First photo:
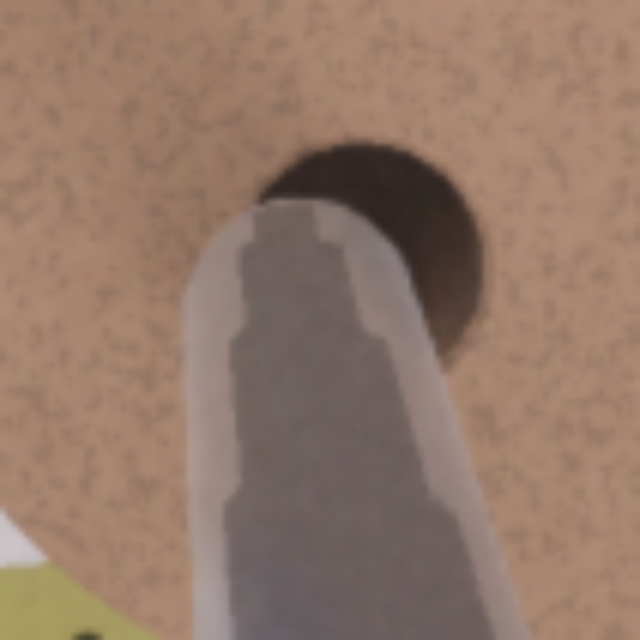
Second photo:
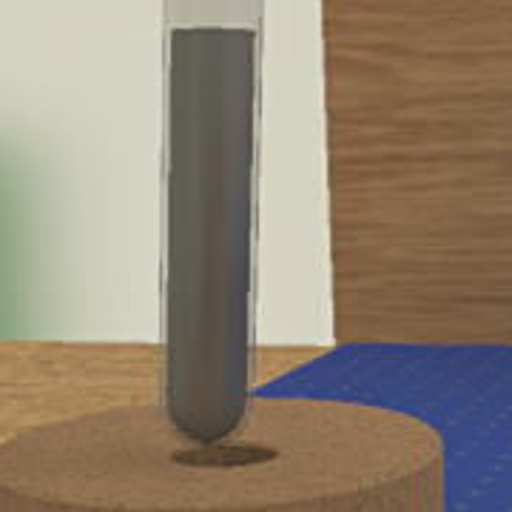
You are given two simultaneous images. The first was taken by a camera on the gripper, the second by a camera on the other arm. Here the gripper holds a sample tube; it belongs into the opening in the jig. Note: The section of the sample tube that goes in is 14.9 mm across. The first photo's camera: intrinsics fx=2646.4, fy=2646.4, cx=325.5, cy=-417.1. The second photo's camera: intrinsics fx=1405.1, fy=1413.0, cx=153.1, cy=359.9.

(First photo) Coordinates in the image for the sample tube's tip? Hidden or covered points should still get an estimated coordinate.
(293, 284)

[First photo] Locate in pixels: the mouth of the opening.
(361, 268)

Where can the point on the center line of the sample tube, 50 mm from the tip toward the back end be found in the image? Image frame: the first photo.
(349, 589)

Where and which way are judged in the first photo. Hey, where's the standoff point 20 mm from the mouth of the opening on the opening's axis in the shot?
(368, 351)

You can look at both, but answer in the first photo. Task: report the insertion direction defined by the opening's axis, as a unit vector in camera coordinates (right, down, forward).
[-0.01, 0.01, 1.00]

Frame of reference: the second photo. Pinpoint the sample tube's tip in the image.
(205, 446)

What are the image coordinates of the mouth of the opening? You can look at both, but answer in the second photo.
(225, 453)

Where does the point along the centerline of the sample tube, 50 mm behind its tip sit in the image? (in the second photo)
(211, 119)

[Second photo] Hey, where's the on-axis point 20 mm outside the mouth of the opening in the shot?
(219, 328)

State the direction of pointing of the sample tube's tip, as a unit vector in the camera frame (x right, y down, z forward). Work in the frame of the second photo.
[-0.01, 0.99, 0.16]

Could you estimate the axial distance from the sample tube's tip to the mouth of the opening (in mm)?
2 mm

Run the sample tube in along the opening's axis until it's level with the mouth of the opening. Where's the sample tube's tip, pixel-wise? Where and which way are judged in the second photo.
(206, 459)

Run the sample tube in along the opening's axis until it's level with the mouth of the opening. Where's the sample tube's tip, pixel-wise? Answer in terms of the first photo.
(293, 276)

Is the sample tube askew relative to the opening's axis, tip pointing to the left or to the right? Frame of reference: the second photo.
left

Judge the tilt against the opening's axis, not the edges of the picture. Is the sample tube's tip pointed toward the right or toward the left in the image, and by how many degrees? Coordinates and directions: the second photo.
Toward the left, 4°

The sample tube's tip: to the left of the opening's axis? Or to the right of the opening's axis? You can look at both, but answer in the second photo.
left

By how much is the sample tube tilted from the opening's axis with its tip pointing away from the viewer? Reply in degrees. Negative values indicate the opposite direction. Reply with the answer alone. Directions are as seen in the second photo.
-1

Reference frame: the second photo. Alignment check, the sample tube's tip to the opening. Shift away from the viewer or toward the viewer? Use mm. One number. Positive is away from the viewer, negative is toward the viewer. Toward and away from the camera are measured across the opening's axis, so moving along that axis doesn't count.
3

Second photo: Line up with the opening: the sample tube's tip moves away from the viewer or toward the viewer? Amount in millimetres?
away, 3 mm

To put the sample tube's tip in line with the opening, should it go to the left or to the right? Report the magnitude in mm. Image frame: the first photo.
right, 5 mm

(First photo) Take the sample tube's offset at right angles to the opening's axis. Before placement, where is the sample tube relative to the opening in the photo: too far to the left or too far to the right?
It's too far to the left.
